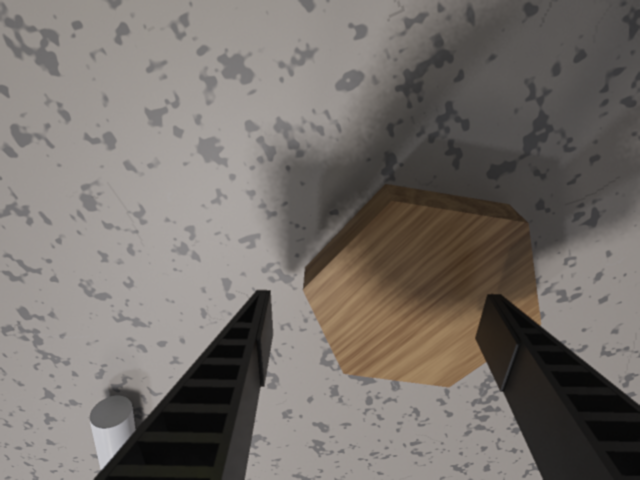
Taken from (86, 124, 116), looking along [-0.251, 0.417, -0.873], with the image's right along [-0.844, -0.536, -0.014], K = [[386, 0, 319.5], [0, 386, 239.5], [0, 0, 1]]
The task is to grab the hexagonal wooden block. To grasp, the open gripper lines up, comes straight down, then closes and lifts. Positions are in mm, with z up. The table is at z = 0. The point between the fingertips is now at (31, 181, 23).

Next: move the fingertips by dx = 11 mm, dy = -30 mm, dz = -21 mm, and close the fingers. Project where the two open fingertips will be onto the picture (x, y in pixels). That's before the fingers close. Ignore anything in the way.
(295, 190) and (498, 194)

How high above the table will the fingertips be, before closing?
2 mm

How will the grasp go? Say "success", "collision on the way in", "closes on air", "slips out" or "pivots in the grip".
collision on the way in

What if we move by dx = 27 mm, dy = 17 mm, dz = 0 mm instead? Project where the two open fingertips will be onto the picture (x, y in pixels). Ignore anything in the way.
(170, 311) and (377, 315)

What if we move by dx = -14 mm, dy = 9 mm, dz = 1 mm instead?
(296, 349) and (493, 353)

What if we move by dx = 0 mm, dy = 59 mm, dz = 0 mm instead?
(196, 415) and (368, 419)

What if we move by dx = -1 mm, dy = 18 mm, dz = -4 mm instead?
(250, 340) and (440, 343)
